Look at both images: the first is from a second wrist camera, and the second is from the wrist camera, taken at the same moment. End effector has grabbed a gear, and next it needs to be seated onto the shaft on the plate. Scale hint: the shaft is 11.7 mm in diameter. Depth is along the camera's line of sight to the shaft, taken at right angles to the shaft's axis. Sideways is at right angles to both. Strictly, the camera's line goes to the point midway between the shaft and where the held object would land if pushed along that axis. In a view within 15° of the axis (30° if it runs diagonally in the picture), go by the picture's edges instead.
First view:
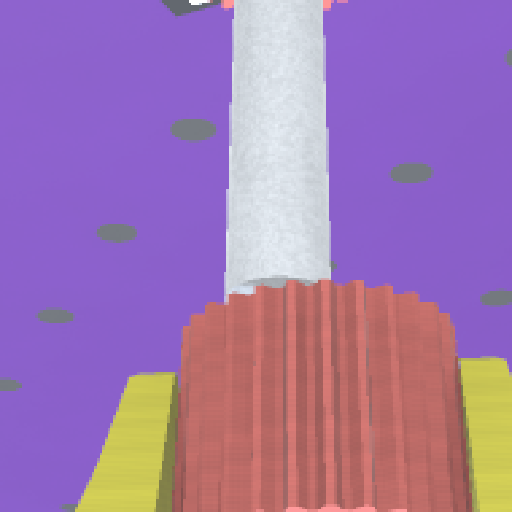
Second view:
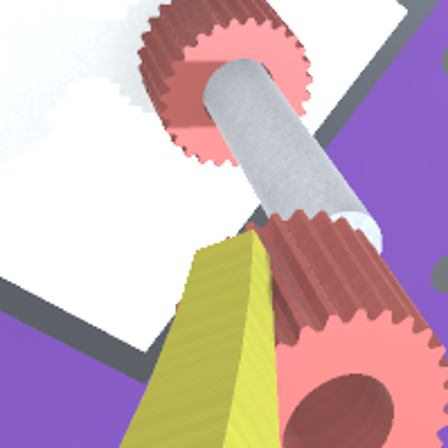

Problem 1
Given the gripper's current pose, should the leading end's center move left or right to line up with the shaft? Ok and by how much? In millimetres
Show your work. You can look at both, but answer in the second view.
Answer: Leading end at [280, 314], shaft at [341, 252]
Gap along the axis ≈ 7.9 mm
Pushed straight on, it lands at [259, 273]
Its miss has a component of 81.0 px left
Scale that way ≈ 8.02 px/mm
Offset = 81.0 / 8.02 = 10.1 mm
=> Right, 10.1 mm

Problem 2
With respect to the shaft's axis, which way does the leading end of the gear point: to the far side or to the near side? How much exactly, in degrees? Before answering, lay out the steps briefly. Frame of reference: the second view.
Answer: If it were straight, the gear would be seen about 42° from end-on
It's seen about 42° from end-on
Its back end leans 42 - 42 = 0°
=> 0°
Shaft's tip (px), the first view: [278, 299]
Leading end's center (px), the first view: [318, 336]
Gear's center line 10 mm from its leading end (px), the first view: [320, 449]
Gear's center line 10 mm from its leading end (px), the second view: [310, 373]
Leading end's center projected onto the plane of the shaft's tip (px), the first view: [316, 257]
